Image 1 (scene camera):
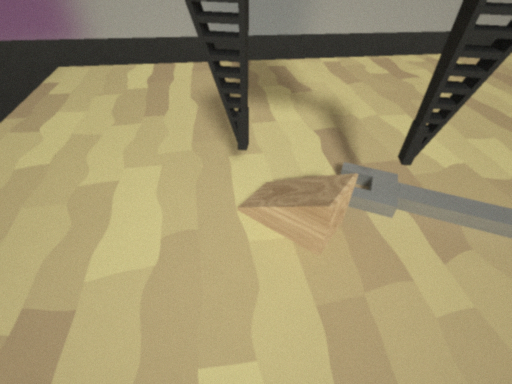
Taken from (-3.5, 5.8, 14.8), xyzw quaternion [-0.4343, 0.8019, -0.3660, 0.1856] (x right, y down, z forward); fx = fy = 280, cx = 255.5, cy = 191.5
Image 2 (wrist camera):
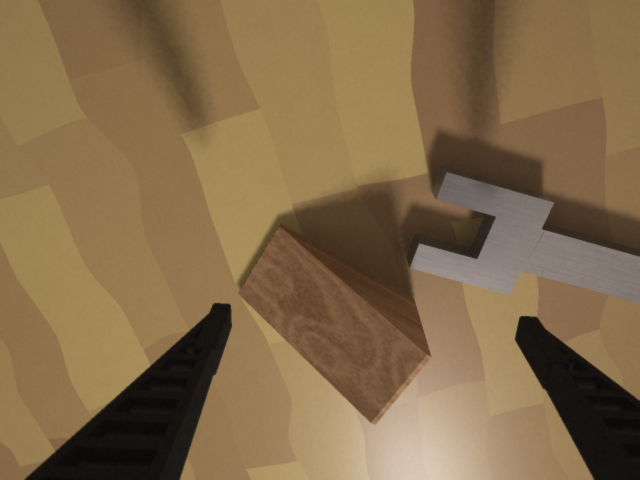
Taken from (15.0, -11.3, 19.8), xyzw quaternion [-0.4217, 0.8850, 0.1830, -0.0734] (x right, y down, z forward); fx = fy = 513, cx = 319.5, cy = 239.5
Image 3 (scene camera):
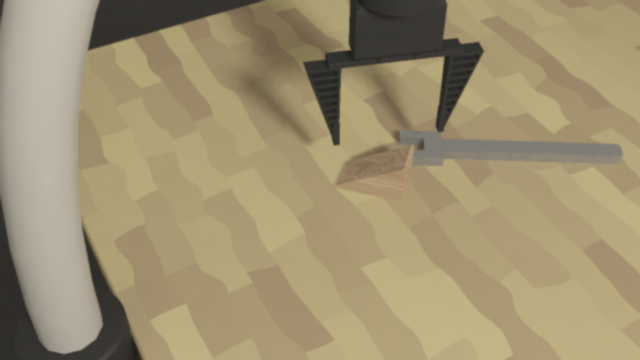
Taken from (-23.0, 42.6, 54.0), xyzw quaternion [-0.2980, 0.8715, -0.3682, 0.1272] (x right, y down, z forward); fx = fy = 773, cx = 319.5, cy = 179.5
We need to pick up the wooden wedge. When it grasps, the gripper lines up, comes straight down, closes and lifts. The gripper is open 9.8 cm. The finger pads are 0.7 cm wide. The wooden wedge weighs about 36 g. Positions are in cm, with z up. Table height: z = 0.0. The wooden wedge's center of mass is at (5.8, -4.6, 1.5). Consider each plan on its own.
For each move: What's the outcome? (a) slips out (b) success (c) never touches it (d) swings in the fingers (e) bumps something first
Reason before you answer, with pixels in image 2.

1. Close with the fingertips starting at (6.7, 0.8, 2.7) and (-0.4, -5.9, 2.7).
Open fingertips: (230, 394) and (463, 420)
Their height above the table: 2.7 cm
Way in: clear.
Between the pads: nothing. They close 0.3 cm to the side of it.
Answer: c

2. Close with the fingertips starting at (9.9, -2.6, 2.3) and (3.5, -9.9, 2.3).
Open fingertips: (240, 291) and (493, 301)
Their height above the table: 2.3 cm
Way in: clear.
The fingers overlap it by 0.9 cm from their tips.
They meet a corner or a slope.
That's too steep for friction to hold.
Answer: a
